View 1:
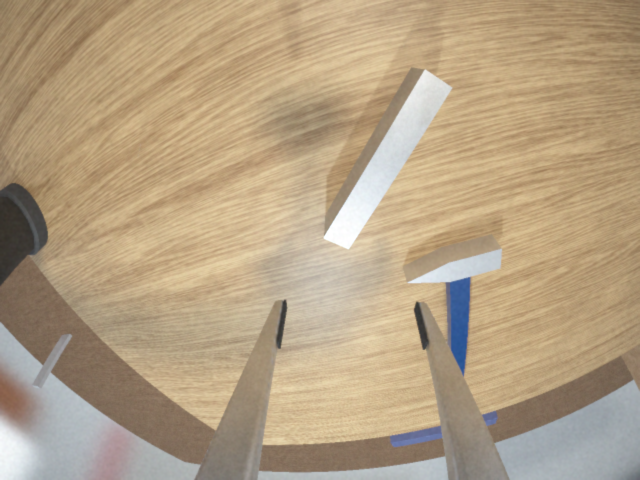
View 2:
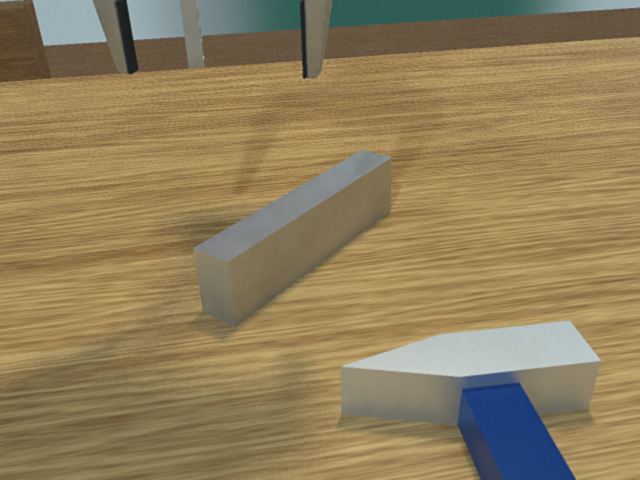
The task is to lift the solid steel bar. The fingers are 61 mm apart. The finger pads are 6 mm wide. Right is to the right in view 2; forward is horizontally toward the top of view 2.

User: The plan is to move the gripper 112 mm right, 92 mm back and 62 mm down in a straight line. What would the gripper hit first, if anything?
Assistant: Nothing
